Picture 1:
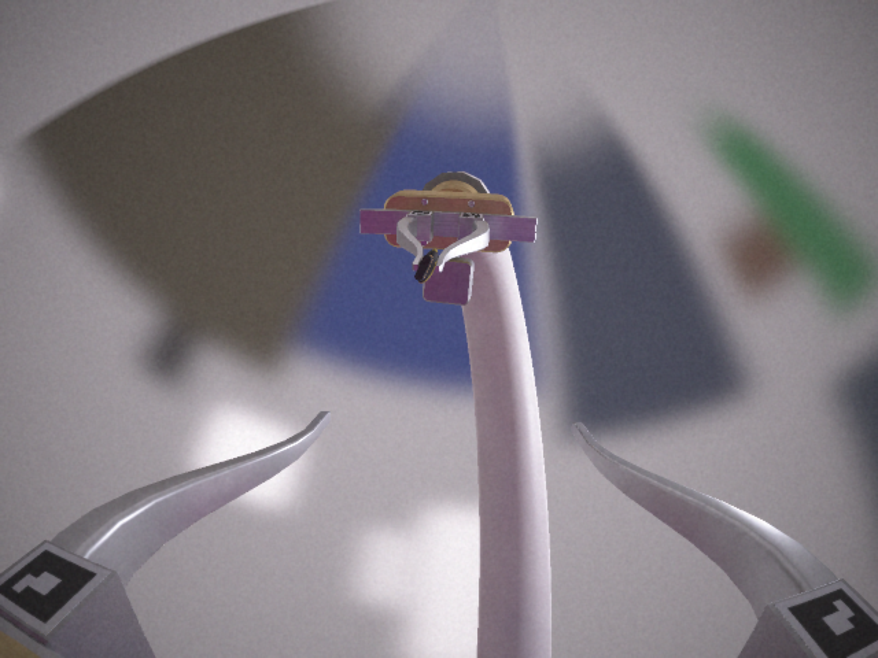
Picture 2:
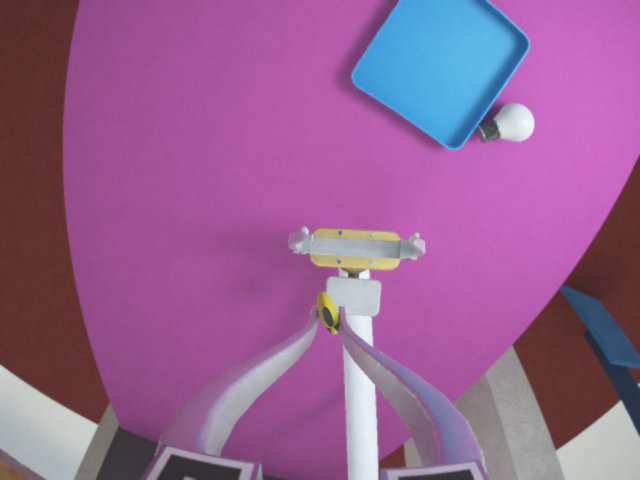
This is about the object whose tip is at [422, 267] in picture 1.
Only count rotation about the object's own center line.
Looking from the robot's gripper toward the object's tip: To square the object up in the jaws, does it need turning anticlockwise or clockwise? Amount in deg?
22° clockwise
